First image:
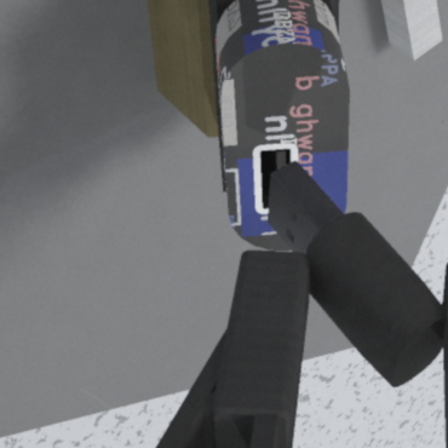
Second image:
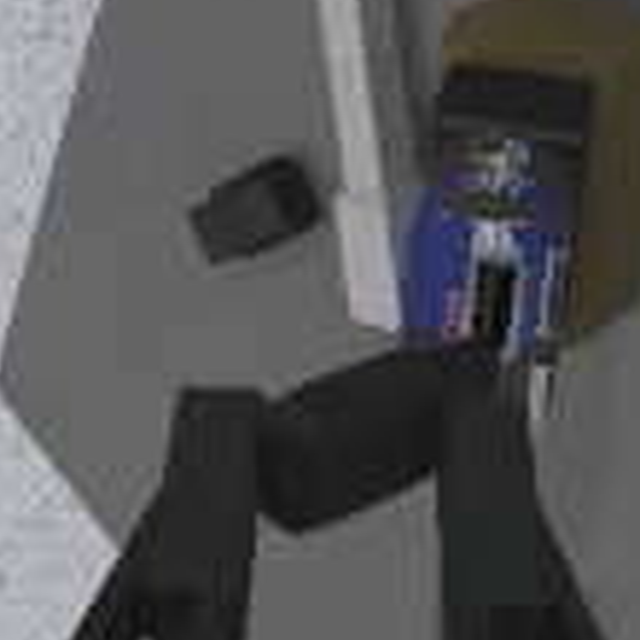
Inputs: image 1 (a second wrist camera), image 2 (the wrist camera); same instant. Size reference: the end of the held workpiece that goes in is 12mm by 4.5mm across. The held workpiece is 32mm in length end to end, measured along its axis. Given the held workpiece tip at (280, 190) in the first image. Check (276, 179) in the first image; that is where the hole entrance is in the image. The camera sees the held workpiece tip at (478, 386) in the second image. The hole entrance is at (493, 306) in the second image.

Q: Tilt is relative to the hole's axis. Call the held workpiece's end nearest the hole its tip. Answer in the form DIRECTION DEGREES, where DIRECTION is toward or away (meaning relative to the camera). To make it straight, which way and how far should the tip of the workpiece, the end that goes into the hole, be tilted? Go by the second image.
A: toward 9.3
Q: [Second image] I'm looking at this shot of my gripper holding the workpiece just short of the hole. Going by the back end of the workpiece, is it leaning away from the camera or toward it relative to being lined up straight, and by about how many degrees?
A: Toward the camera, 9.3°
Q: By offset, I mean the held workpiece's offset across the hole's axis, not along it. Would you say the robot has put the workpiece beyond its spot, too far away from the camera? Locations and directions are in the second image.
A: Yes
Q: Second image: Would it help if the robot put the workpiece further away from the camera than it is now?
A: No
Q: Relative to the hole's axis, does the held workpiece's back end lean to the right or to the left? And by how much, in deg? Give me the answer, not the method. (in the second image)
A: 31.4° left
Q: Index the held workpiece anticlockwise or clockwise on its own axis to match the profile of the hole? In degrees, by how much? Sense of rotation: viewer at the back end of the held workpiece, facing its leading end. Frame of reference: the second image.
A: 0.0°
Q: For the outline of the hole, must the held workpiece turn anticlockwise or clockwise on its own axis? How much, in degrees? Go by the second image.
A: 0.0°
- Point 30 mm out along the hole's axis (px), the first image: (296, 330)
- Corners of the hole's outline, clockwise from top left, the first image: (259, 150), (291, 147), (292, 206), (262, 209)
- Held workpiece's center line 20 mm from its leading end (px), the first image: (366, 289)
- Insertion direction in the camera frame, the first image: [-0.16, -0.64, 0.76]
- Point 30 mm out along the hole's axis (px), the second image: (452, 466)
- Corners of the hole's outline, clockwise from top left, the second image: (478, 260), (518, 266), (507, 351), (469, 345)
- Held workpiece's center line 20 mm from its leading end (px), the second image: (364, 435)
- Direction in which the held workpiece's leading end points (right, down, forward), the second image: [0.67, -0.18, 0.72]
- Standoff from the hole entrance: 8.6 mm
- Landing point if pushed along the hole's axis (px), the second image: (489, 344)
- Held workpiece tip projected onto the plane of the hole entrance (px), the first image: (275, 152)
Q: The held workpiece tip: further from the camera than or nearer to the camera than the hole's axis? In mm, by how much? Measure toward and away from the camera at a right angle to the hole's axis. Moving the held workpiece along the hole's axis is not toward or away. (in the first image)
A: 5.5 mm nearer
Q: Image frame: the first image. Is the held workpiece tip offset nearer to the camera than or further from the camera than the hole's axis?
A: Nearer
